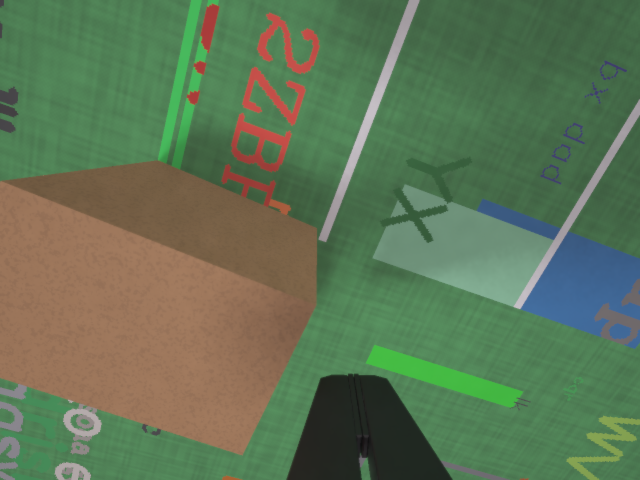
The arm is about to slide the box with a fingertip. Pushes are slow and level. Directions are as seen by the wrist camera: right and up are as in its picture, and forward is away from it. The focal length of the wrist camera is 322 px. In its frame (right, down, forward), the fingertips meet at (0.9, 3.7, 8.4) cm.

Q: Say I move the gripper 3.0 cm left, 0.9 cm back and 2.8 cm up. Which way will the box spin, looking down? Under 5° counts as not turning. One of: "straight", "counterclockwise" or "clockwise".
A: counterclockwise
